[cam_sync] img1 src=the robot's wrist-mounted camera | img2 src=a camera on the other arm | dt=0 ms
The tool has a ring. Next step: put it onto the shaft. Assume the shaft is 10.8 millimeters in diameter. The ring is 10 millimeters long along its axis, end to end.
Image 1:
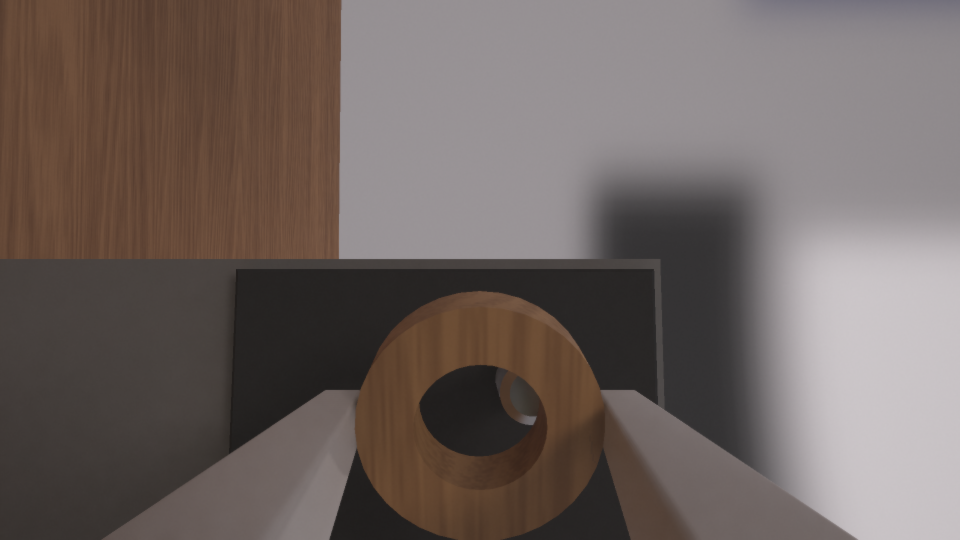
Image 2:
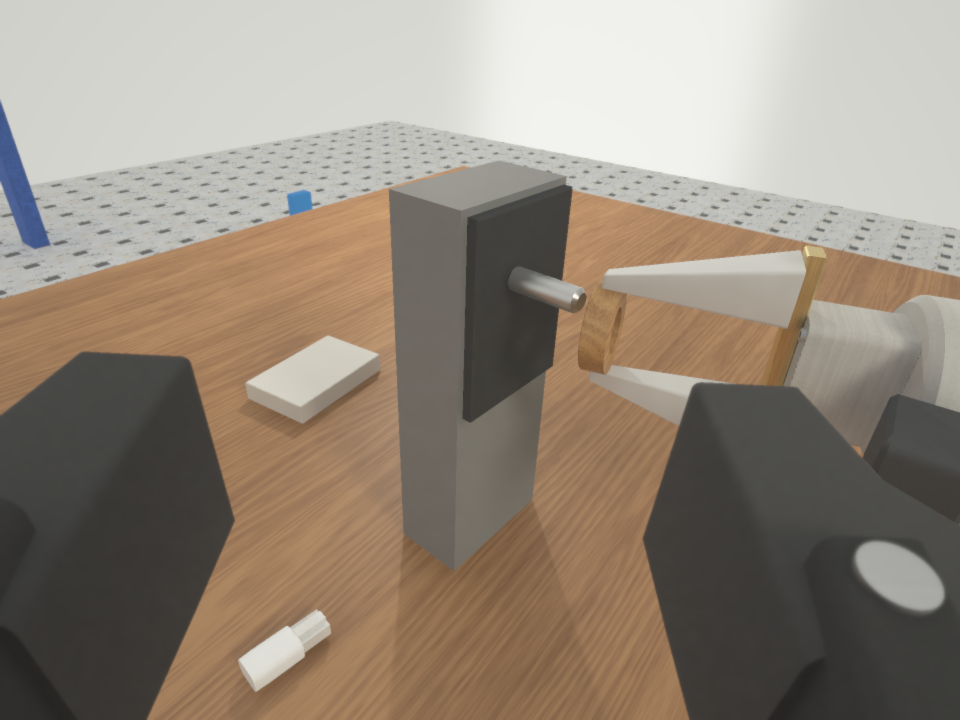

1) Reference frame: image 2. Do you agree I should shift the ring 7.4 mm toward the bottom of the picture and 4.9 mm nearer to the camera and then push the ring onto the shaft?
Not yet. That move goes the wrong way. Swing the ring's rear end 9° toward the bottom of the picture and 14° nearer to the camera, pivoting on its leading end. Shift the ring 7.4 mm toward the top of the picture and 4.9 mm nearer to the camera. Then guide it straight on.
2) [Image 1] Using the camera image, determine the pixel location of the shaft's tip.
[532, 393]
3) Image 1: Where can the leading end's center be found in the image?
[479, 400]
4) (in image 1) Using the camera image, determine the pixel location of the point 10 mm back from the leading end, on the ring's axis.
[480, 428]
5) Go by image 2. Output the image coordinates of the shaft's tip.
[581, 302]
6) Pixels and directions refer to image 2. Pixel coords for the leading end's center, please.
[590, 325]
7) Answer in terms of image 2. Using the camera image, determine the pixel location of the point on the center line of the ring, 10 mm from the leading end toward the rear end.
[615, 330]
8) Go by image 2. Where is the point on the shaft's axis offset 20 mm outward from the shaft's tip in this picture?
[626, 318]
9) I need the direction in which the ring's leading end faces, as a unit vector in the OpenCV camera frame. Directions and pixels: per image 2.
[-0.92, -0.22, 0.33]
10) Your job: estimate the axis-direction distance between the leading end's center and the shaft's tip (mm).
5.2 mm
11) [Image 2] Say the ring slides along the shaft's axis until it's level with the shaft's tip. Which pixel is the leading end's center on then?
[579, 321]
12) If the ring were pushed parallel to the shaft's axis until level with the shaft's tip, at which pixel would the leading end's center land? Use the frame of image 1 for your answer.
[479, 397]
